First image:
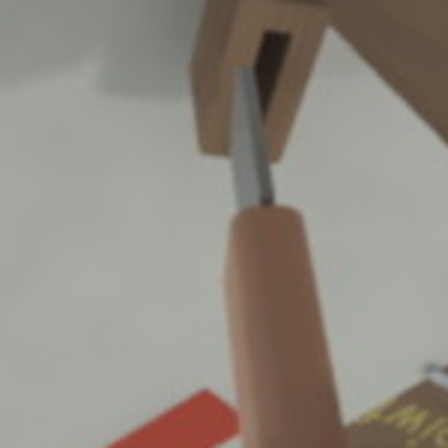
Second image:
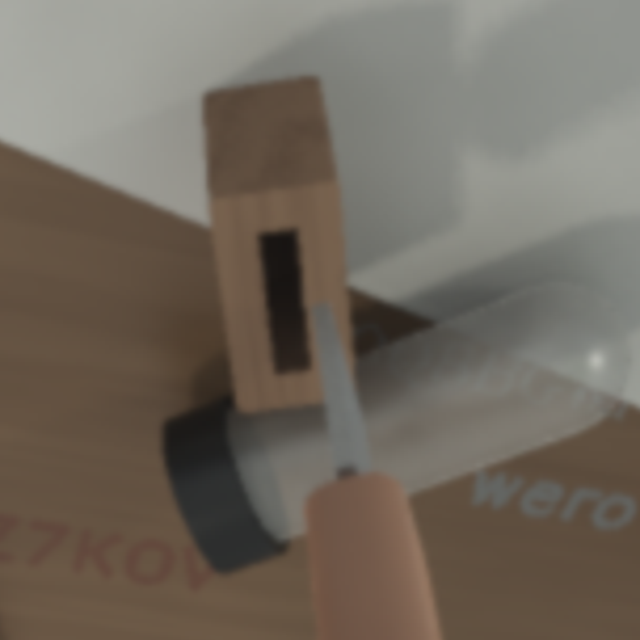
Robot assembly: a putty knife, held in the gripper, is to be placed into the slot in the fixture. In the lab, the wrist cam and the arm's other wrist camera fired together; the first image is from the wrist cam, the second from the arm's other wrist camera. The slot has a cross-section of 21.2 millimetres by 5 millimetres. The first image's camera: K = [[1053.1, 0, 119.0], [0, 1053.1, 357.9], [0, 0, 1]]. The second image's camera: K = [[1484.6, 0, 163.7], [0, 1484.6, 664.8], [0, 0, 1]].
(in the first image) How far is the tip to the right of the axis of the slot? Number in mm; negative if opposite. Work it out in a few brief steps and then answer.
Tip at (237,87), slot at (261,85)
Gap along the axis ≈ 4.5 mm
Pushed straight in, it lands at (234,72)
Its miss has a component of 24.3 px to the left
Scale that way ≈ 5.81 px/mm
Offset = 24.3 / 5.81 = 4.2 mm
Answer: -4.2
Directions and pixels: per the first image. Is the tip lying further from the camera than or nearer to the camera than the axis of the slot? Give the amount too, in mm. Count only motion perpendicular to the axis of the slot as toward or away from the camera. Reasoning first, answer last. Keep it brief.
The first image: tip at (237,87), slot at (261,85)
The second image: tip at (332,331), slot at (285,304)
Let g be the gap along the axis, d the offset away from the first image's camera, and s the offset to the right in the first image
s ≈ -4.2 mm
In the first image it looks -0.8 mm out along the axis: 0.55 g + 0.83 d + 0.02 s = -0.8
In the second image it looks 4.0 mm out along the axis: 0.56 g - 0.76 d + 0.34 s = 4.0
Solving: g = 4.5 mm, d = -3.8 mm
Answer: nearer, 3.8 mm
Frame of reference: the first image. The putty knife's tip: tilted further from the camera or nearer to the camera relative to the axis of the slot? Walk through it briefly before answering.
If it were straight, the putty knife would be seen about 33° from end-on
It's seen about 35° from end-on
Its tail end leans 35 - 33 = 2° further from the camera, so its tip points nearer to the camera
Answer: nearer
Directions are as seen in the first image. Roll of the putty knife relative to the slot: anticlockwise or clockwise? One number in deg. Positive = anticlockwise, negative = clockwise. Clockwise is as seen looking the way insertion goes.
10
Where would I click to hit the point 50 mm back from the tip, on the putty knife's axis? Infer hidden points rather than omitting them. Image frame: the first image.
(268,297)
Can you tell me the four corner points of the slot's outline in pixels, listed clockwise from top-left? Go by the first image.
(264,29), (293,34), (259,137), (232,133)
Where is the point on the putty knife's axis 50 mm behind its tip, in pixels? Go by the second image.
(375,601)
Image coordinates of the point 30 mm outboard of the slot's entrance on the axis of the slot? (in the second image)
(304,455)
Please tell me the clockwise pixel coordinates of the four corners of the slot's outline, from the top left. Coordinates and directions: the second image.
(257,233), (298,227), (312,370), (274,375)
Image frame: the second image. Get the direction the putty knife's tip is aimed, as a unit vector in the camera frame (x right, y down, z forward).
[-0.01, -0.70, 0.71]
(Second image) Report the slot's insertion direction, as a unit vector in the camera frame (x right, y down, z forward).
[-0.01, -0.73, 0.68]
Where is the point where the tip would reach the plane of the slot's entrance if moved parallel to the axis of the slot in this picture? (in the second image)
(329,310)
